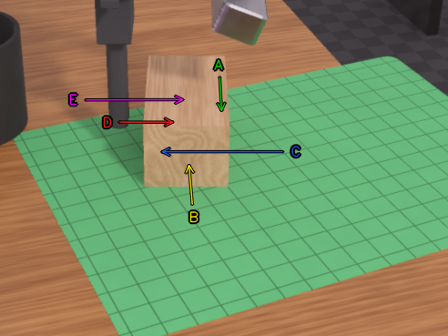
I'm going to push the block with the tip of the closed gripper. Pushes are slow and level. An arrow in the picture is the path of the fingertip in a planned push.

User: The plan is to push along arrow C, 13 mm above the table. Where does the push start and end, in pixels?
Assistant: From (282, 151) to (162, 151)

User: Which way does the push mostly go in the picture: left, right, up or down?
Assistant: left

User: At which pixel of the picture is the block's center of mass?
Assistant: (186, 118)

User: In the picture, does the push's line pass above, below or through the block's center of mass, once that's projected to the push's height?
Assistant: Below it

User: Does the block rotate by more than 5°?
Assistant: Yes.
